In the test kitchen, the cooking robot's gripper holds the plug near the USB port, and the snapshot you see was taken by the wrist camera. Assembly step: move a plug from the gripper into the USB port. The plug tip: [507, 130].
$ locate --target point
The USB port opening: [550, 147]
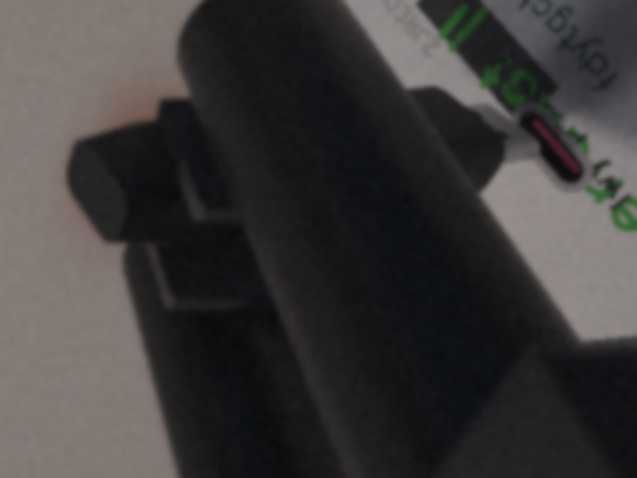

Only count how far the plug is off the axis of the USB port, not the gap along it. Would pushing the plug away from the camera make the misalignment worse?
Yes
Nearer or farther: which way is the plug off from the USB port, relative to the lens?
Farther
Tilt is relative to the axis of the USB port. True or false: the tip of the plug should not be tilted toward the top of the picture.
False
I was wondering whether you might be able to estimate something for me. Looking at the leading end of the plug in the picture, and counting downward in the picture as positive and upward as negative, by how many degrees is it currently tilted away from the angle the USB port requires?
+2.8°
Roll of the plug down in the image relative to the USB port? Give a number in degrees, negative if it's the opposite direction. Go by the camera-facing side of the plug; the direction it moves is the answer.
-13.8
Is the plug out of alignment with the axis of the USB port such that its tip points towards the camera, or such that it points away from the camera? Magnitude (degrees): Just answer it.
away, 1.2°
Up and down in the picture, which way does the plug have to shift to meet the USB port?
Down
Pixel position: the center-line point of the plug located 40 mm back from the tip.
[172, 179]
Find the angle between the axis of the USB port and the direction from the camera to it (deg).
39.5°
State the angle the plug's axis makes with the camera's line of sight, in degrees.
39.9°
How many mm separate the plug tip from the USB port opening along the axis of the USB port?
2.4 mm
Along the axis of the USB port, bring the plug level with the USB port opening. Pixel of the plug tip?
[525, 127]
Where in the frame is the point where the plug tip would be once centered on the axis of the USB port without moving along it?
[532, 151]
